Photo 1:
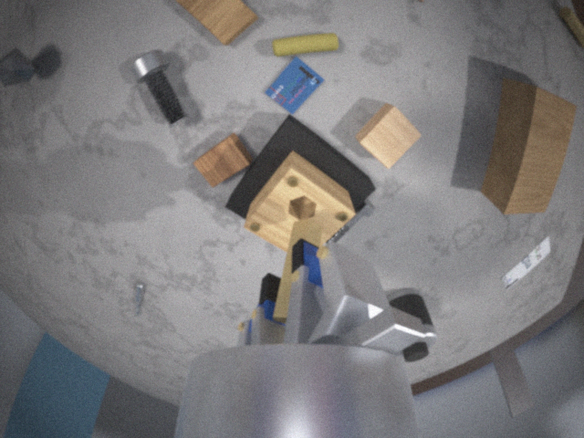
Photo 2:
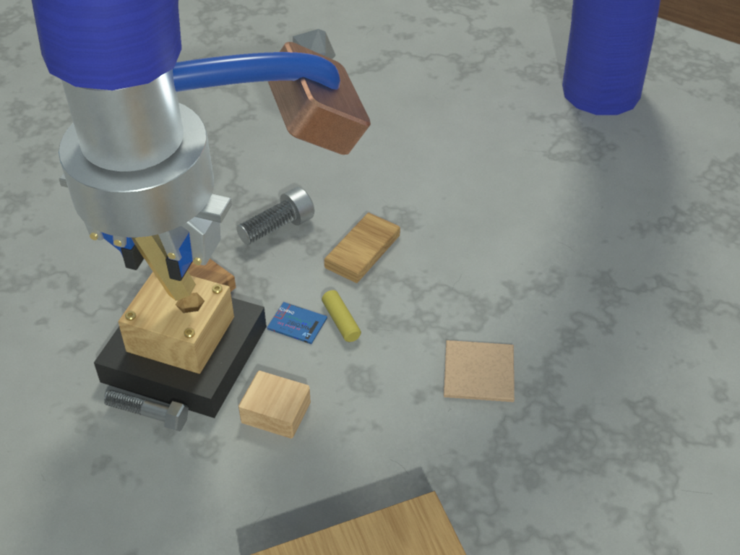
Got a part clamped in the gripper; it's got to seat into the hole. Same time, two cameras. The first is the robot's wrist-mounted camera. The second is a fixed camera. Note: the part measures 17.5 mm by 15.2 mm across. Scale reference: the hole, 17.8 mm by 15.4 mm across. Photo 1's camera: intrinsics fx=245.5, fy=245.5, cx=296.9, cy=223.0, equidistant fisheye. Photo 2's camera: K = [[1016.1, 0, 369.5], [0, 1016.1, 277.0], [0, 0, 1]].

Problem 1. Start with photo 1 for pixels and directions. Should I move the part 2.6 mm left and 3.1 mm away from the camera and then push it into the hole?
Not yet. That move goes the wrong way. Swing the part's rear end 9° right and 17° towards the camera, pivoting on its leading end. Roll it 2° clockwise, as seen from its rear end. Move the part 2.6 mm left and 3.1 mm towards the camera. Then push it straight in.
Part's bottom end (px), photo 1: (307, 228)
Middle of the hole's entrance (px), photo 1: (302, 208)
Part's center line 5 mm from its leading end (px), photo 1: (306, 236)
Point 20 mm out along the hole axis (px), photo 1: (302, 229)
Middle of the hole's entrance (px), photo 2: (190, 302)
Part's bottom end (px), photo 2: (182, 289)
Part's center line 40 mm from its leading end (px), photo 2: (150, 241)
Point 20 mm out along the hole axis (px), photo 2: (185, 279)
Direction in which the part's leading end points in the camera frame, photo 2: [0.32, 0.69, 0.65]
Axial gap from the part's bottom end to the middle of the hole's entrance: 15.2 mm
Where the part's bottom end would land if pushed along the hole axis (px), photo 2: (185, 307)
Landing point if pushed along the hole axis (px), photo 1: (306, 213)
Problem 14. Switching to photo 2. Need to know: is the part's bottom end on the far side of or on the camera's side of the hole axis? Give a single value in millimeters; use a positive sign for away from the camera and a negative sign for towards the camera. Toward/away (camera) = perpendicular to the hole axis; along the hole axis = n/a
-2.8
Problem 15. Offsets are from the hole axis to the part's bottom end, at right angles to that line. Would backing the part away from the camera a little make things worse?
No
